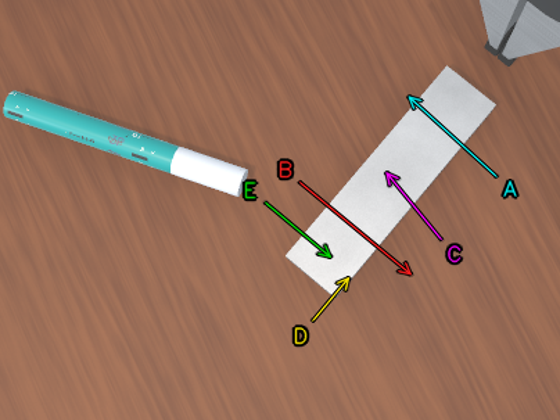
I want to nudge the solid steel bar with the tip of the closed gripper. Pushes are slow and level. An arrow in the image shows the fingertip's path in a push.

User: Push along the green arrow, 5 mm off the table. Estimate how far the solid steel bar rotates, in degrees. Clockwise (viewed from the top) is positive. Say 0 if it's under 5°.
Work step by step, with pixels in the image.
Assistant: The push goes from (265, 202) to (330, 256).
In the image, it goes mostly right.
The center of mass is at (391, 181).
The push's line passes below the center of mass.
Pushing right, below the center of mass, turns it counterclockwise.
Answer: -18
